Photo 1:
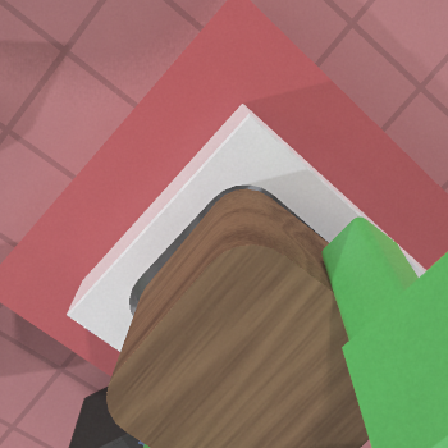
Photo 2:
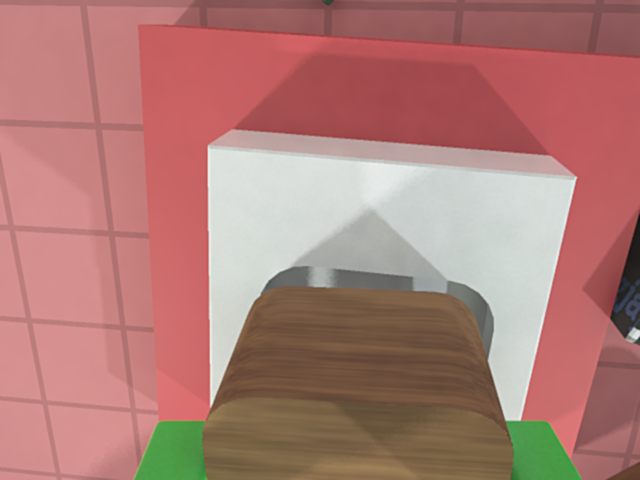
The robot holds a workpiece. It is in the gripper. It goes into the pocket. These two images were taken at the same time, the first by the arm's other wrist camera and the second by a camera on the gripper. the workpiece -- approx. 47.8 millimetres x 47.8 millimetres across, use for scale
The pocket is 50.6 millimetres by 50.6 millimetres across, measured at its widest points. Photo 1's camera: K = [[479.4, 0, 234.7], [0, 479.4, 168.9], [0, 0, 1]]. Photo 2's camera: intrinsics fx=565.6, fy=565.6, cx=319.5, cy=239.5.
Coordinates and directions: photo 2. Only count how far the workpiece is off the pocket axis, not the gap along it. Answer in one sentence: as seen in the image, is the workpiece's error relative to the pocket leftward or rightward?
Its error is leftward.

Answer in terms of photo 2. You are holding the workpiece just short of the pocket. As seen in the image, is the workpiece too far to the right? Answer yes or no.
No

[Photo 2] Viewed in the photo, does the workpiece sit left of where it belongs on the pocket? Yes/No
Yes

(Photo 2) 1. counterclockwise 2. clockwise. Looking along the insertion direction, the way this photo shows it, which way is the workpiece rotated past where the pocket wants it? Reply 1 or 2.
1

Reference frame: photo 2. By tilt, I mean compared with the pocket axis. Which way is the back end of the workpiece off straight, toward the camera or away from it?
Away from the camera, by 4°.

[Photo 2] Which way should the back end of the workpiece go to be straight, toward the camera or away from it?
Toward the camera, by 4°.

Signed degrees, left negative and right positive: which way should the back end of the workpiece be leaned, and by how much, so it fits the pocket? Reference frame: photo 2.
-2°

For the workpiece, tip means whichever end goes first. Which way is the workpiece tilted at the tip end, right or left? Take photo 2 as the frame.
Left

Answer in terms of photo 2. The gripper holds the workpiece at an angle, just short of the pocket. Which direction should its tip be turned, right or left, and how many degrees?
Right, 2 degrees
